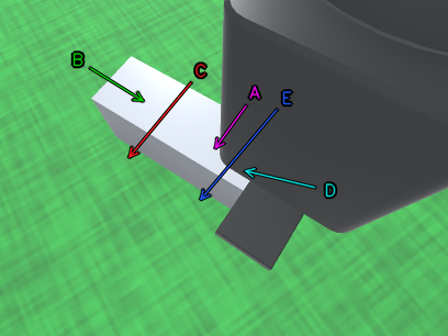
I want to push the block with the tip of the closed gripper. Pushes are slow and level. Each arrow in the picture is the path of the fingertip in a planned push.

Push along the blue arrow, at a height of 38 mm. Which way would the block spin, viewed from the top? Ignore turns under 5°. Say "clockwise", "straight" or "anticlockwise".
clockwise
